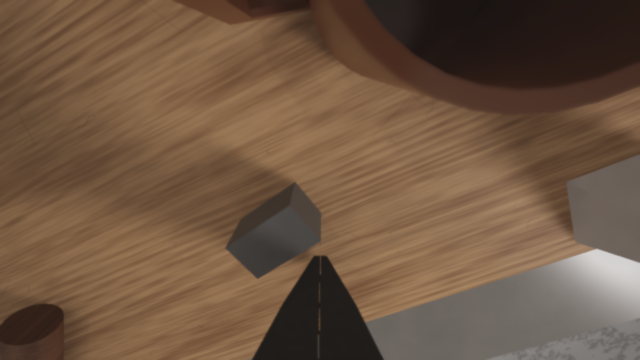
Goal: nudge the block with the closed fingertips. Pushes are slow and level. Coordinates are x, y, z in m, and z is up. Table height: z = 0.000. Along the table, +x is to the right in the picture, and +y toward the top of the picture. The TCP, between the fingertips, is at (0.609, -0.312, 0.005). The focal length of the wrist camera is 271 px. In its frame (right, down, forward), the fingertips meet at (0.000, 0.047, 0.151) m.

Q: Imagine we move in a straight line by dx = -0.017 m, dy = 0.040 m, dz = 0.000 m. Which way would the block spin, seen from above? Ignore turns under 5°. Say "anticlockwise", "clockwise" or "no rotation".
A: anticlockwise
